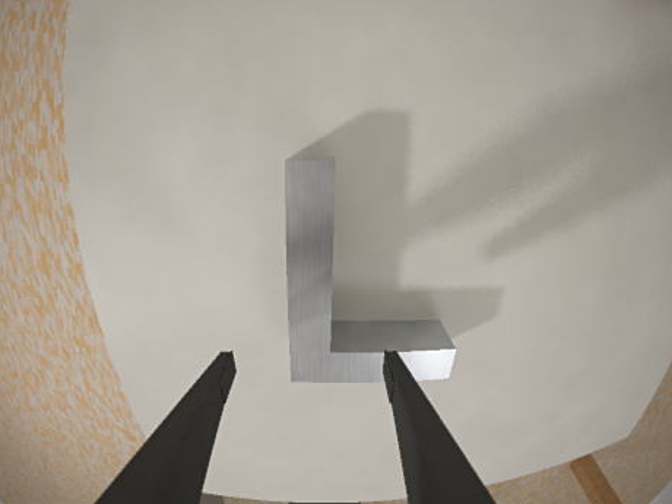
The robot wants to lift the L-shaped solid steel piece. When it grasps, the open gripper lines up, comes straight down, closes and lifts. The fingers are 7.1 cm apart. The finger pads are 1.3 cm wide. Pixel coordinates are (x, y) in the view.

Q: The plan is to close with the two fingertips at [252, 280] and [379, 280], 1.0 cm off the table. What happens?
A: It's held firmly, and lifts cleanly.
